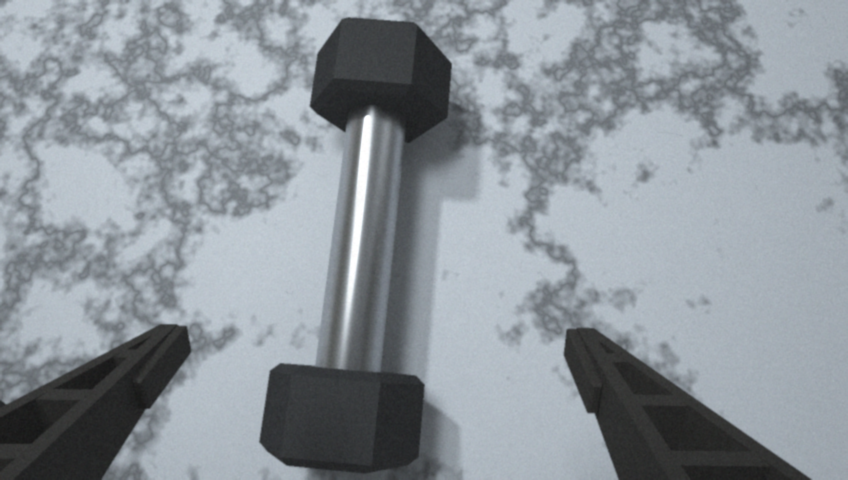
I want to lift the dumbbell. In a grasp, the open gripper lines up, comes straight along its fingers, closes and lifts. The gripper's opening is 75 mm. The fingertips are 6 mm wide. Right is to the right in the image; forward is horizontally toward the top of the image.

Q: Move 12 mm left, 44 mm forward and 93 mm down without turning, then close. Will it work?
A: Yes.
